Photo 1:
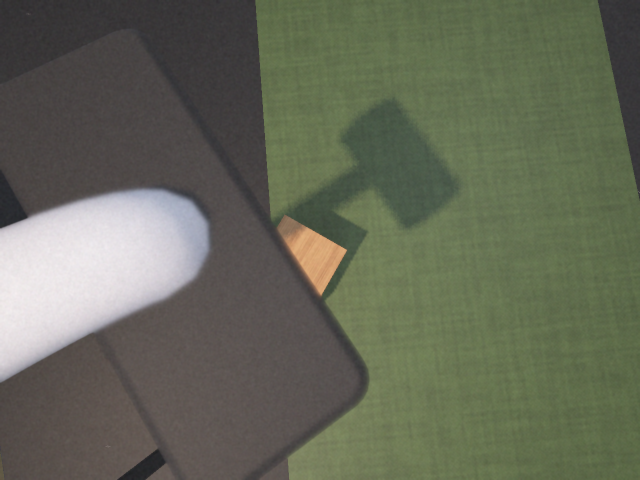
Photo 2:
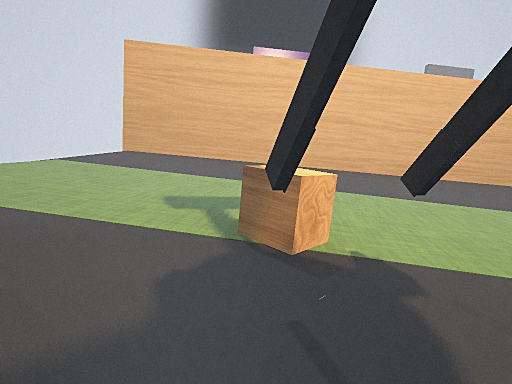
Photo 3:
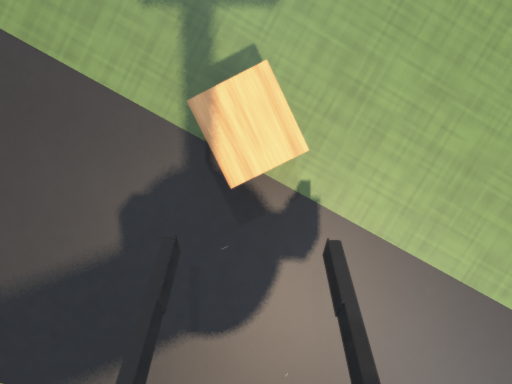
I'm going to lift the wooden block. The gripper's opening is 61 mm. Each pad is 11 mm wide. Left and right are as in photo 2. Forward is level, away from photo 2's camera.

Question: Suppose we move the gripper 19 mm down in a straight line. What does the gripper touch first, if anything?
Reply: Nothing
